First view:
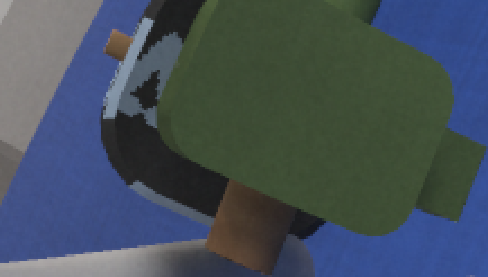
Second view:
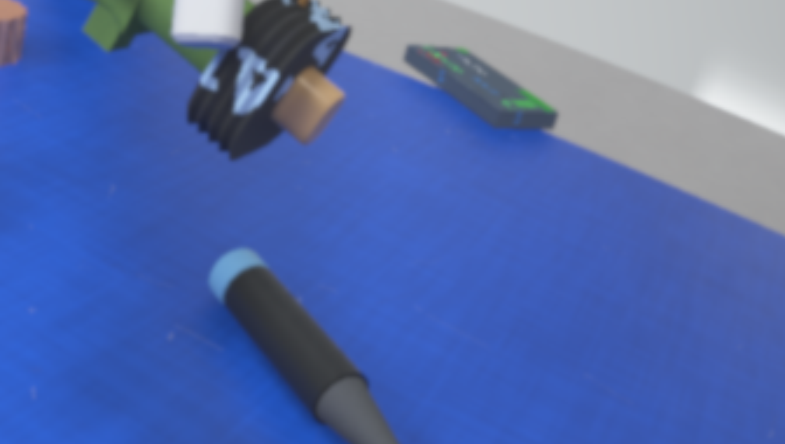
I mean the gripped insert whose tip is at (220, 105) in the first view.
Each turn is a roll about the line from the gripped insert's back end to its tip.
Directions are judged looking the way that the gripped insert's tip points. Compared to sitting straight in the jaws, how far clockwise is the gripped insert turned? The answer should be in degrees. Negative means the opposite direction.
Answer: 24
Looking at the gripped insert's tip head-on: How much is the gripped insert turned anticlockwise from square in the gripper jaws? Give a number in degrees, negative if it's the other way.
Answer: 24
